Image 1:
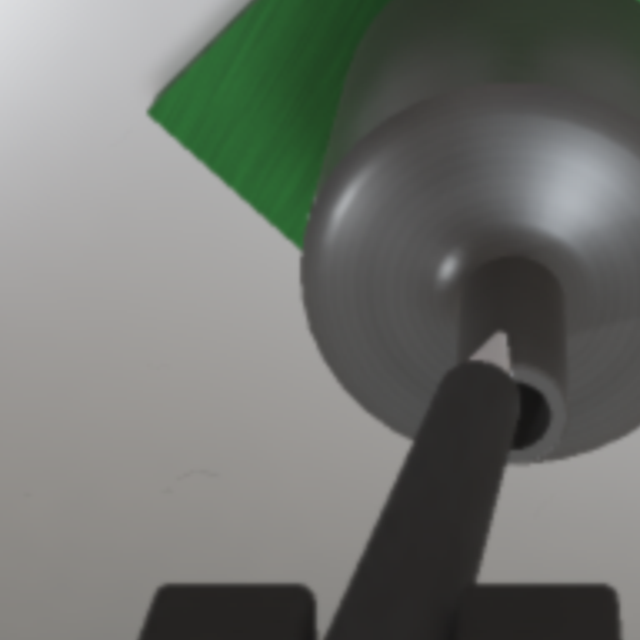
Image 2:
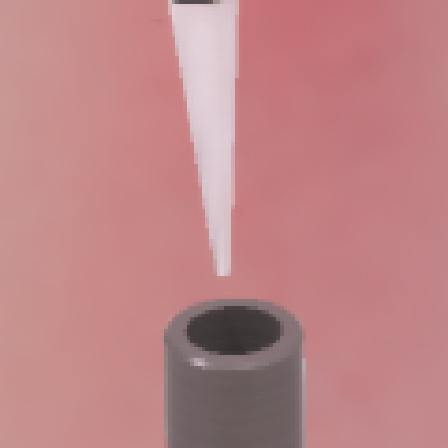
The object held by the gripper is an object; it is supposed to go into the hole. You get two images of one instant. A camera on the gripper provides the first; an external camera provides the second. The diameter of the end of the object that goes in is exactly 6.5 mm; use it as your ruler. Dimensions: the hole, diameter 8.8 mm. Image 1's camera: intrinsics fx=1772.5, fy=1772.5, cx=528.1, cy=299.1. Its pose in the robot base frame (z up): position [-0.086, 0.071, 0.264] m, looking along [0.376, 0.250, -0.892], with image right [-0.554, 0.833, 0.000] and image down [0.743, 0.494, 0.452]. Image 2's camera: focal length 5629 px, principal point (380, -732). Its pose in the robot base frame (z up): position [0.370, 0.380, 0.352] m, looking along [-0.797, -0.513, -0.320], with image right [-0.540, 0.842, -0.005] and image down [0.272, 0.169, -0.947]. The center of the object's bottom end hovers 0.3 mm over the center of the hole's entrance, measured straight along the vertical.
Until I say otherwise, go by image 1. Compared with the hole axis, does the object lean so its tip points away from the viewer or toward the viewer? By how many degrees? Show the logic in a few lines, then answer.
If it were straight, the object would be seen about 28° from end-on
It's seen about 13° from end-on
Its tail end leans 28 - 13 = 15° toward the viewer, so its tip points away from the viewer
=> 15 degrees away
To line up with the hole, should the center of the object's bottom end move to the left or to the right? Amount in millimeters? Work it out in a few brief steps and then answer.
Tip at (500, 338), hole at (510, 415)
Gap along the axis ≈ 0.3 mm
Pushed straight in, it lands at (500, 336)
Its miss has a component of 12.2 px to the left
Scale that way ≈ 9.32 px/mm
Offset = 12.2 / 9.32 = 1.3 mm
=> 1.3 mm right
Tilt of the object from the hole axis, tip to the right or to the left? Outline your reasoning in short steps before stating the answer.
Tip at (500, 338)
50 mm back along its center line: (452, 476)
If it were straight, that would be at (491, 629)
The difference has a component of 42.2 px to the left
At about 12.58 px/mm, that's 42.2 / 12.58 = 3.4 mm
Its tail end leans asin(3.4 / 50) = 4° that way, so its tip points to the right
=> right
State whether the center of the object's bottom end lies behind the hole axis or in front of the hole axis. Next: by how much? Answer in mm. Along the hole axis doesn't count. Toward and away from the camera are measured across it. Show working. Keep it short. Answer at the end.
Image 1: tip at (500, 338), hole at (510, 415)
Image 2: tip at (223, 274), hole at (234, 330)
Let g be the gap along the axis, d the offset away from image 1's camera, and s the offset to the right in image 1
s ≈ -1.3 mm
In image 1 it looks -8.2 mm out along the axis: 0.51 g + 0.86 d + 0.01 s = -8.2
In image 2 it looks 5.1 mm out along the axis: 0.87 g - 0.49 d - 0.02 s = 5.1
Solving: g = 0.4 mm, d = -9.7 mm
=> 9.7 mm in front
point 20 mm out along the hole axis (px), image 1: (508, 519)
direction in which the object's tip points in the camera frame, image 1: [0.06, -0.19, 0.98]
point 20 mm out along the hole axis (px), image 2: (231, 132)
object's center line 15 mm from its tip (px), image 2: (211, 114)
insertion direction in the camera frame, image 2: [0.01, 0.95, 0.32]
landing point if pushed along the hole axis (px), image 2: (223, 277)
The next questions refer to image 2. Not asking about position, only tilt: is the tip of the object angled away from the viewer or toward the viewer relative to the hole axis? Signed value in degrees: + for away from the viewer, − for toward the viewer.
-16
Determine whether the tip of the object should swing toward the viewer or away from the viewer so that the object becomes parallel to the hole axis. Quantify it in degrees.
16 degrees away
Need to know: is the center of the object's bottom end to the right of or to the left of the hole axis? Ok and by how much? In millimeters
0.9 mm left
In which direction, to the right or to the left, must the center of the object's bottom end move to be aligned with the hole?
right
